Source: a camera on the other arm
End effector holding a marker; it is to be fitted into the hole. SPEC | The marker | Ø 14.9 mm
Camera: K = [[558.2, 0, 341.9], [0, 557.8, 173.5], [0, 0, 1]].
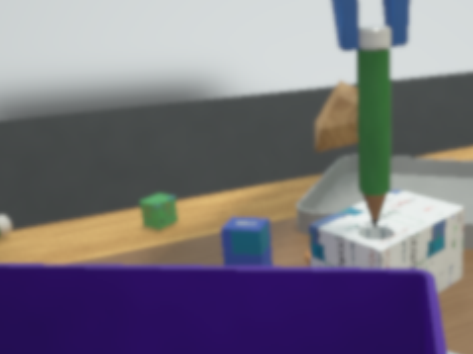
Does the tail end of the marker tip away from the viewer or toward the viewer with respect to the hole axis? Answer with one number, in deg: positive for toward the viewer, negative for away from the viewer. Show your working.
If it were straight, the marker would be seen about 67° from end-on
It's seen about 67° from end-on
Its tail end leans 67 - 67 = 0°
Answer: 0

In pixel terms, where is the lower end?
[375, 226]

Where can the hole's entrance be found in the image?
[376, 232]

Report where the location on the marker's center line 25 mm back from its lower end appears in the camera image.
[374, 176]

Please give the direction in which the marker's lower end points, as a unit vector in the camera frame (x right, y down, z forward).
[0.03, 0.95, 0.30]

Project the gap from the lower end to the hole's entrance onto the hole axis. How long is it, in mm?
12.7 mm

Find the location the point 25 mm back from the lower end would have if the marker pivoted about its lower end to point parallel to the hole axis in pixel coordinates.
[374, 176]

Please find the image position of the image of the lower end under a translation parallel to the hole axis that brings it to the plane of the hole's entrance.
[375, 251]

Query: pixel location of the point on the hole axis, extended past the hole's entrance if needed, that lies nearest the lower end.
[376, 209]
